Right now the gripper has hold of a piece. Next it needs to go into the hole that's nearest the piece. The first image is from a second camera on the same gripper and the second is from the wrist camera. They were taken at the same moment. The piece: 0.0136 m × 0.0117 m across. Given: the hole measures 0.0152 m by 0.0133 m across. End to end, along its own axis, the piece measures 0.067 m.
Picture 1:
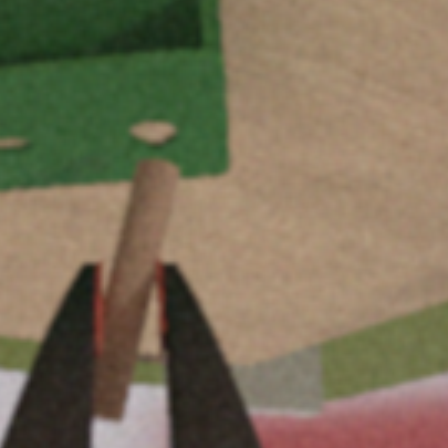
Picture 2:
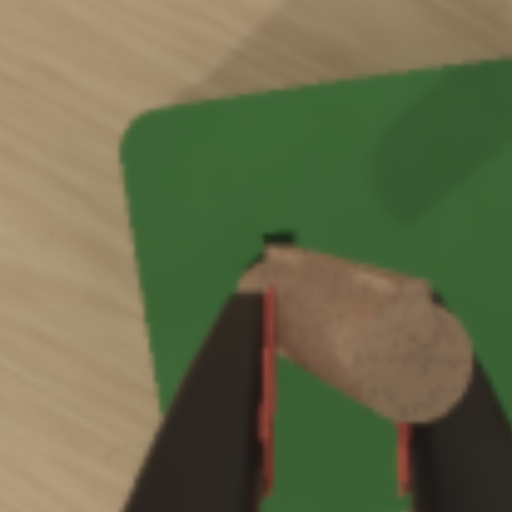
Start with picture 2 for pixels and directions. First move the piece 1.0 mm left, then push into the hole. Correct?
No. That move goes the wrong way. Tilt the piece's rear end 13° left, pivoting on its tip. Turn it 8° counterclockwise, as seen from its rear end. Shift the piece 1.0 mm right. Then guide it straight in.
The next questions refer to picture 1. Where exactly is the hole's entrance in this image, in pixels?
(153, 134)
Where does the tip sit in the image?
(158, 169)
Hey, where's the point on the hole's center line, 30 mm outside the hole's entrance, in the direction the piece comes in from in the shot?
(155, 236)
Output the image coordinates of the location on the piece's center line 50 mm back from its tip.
(115, 349)
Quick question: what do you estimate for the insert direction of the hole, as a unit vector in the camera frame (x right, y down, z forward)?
[-0.01, -0.96, 0.29]
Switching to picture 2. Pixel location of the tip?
(277, 302)
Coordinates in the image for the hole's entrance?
(286, 291)
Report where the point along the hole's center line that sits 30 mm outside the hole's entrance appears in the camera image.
(280, 319)
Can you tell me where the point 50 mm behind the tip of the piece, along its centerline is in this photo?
(369, 342)
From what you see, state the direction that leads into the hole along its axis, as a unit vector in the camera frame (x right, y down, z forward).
[-0.02, -0.17, 0.99]
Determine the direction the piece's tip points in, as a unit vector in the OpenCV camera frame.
[-0.25, -0.13, 0.96]
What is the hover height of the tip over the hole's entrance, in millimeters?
10.7 mm
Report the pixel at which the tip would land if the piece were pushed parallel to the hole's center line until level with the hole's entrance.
(279, 293)
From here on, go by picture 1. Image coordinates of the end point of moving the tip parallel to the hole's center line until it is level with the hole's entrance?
(157, 134)
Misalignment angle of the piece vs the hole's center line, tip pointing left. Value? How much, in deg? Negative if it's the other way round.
-13
